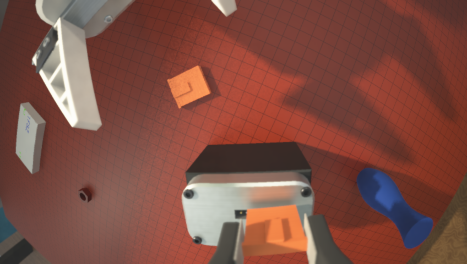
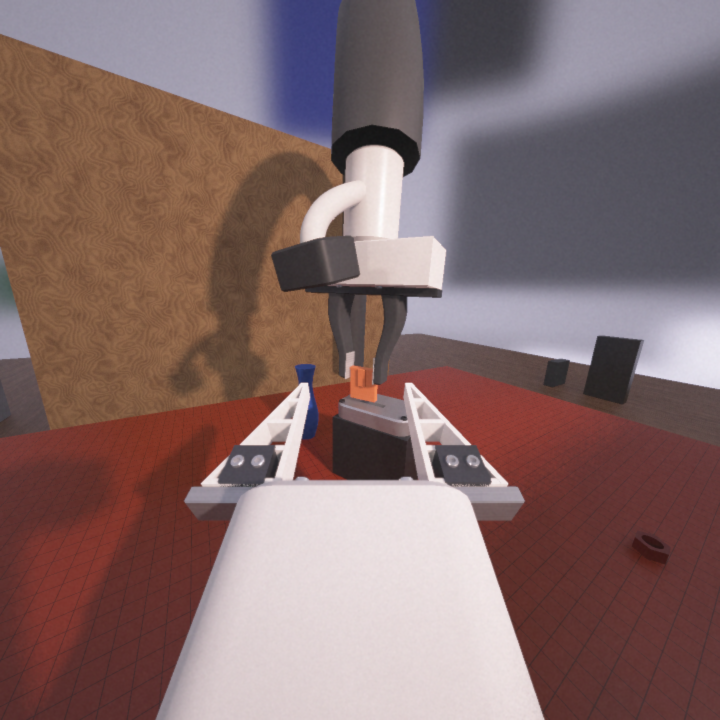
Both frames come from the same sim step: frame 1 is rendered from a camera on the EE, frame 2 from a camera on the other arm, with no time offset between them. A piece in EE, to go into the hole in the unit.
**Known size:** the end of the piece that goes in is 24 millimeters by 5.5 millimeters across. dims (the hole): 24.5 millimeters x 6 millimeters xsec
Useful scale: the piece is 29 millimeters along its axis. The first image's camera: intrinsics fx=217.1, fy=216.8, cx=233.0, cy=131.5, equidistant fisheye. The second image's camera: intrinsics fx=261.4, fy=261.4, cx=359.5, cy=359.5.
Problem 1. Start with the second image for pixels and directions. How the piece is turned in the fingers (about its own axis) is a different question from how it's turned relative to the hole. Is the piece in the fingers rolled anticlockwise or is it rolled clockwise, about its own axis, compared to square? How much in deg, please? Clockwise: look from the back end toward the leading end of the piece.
0°
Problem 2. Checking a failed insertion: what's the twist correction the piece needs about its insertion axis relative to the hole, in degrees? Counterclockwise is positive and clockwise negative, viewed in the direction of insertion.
-4°
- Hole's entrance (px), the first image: [257, 214]
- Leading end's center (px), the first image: [271, 211]
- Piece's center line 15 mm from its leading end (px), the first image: [273, 229]
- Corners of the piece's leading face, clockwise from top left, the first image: [247, 209], [295, 204], [295, 213], [248, 218]
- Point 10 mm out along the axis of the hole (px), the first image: [257, 225]
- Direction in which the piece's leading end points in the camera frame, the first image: [0.11, -0.19, 0.98]
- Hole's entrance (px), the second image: [372, 403]
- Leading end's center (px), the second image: [363, 398]
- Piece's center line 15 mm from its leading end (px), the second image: [363, 383]
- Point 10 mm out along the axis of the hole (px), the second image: [373, 393]
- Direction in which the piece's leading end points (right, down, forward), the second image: [0.00, 0.97, 0.26]
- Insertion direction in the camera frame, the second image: [-0.03, 0.97, 0.24]
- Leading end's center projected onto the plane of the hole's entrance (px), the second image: [363, 403]
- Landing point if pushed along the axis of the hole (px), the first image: [271, 207]
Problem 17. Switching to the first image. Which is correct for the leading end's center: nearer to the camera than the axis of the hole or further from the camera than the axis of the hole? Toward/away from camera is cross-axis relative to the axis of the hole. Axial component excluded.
Nearer
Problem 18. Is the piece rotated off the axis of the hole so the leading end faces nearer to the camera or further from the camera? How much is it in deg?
2° further
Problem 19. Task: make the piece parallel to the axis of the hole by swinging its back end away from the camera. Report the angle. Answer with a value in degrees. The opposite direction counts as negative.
2
